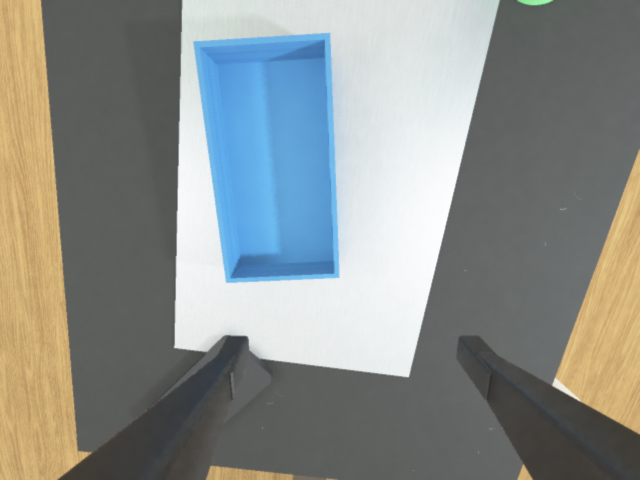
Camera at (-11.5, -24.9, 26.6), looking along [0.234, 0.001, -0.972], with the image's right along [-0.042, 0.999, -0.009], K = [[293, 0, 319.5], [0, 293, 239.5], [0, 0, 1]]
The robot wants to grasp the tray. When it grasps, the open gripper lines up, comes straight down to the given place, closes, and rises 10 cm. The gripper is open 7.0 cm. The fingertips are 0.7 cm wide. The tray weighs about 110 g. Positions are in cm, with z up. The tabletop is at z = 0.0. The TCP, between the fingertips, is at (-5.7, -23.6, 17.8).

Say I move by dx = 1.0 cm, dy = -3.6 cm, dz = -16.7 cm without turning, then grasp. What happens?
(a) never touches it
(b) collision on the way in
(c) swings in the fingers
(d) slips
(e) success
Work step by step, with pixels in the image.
Open fingertips: (254, 245) and (332, 245)
Their height above the table: 1.1 cm
Way in: a finger hits the tray at (338, 248).
Answer: b

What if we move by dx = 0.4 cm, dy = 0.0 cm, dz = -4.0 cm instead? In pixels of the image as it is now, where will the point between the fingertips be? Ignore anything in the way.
(344, 306)

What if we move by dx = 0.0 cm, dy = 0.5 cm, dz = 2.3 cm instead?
(381, 399)

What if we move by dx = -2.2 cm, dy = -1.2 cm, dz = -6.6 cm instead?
(320, 238)

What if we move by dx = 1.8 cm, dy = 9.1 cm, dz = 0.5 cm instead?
(621, 415)

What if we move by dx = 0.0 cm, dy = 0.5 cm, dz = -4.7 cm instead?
(354, 291)

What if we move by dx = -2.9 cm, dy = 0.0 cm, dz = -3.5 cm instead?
(349, 240)

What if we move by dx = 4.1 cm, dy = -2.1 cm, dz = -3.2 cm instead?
(296, 381)

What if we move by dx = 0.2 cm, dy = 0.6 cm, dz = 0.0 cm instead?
(369, 352)
